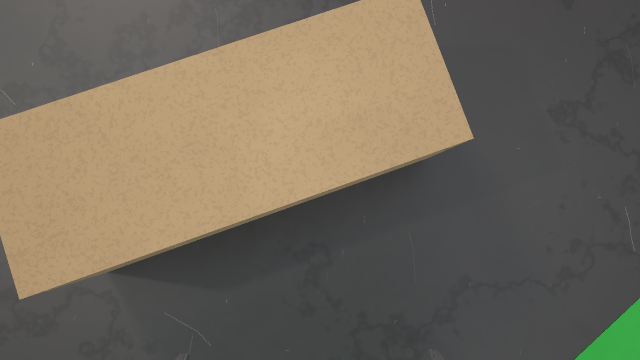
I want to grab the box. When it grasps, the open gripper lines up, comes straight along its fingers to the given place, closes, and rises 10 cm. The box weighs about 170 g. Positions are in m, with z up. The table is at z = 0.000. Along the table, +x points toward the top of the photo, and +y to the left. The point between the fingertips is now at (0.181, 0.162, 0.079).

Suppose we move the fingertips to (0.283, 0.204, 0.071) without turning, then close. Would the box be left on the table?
Yes

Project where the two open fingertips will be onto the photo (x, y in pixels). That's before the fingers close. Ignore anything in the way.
(80, 41) and (296, 43)

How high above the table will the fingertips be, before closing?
0.071 m
